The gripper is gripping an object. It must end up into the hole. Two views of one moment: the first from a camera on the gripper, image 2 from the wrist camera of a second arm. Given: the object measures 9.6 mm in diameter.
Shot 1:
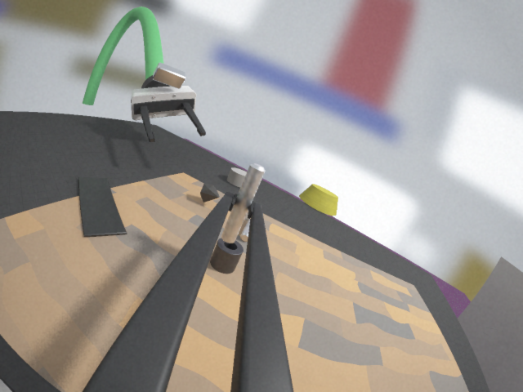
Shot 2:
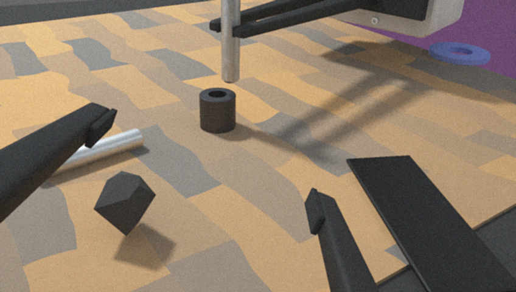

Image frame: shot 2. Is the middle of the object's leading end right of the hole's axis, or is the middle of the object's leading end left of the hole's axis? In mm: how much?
right, 6.8 mm
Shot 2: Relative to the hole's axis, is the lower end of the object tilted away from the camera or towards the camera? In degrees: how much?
0.0°
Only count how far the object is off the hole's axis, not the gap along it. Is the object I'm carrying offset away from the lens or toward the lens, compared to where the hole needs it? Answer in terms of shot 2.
It's offset away from the lens.
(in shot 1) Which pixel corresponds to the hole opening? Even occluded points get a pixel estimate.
(230, 245)
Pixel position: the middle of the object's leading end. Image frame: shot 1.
(227, 240)
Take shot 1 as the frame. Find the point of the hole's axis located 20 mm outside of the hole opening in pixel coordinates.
(240, 221)
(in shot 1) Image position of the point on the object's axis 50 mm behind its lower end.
(256, 170)
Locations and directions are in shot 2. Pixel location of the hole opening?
(217, 94)
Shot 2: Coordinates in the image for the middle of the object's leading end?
(230, 81)
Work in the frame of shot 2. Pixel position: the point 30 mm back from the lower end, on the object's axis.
(230, 24)
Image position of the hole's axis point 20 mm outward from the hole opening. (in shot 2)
(217, 57)
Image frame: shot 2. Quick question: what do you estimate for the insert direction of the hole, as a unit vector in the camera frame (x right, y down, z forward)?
[-0.03, 0.88, 0.48]
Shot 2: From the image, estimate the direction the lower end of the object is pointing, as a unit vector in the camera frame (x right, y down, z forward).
[-0.03, 0.88, 0.48]
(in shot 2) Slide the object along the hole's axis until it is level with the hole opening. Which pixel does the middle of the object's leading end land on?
(230, 92)
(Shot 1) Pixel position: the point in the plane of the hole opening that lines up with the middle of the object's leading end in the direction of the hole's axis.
(224, 248)
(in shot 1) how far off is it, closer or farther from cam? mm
closer, 6.2 mm
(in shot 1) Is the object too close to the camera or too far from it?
Too close
